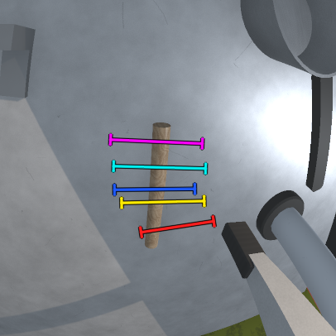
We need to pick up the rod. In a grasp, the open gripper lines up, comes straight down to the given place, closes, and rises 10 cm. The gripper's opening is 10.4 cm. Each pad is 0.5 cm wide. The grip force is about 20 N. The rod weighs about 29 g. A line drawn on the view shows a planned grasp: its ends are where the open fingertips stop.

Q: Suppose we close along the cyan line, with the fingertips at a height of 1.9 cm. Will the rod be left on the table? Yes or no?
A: Yes
